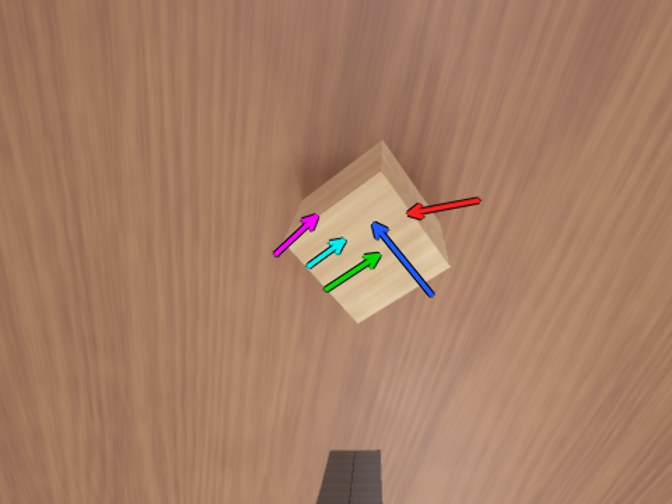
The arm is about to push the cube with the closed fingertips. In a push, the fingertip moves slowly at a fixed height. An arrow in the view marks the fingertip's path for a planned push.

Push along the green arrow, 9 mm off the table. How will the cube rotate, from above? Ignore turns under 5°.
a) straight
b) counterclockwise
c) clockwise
b
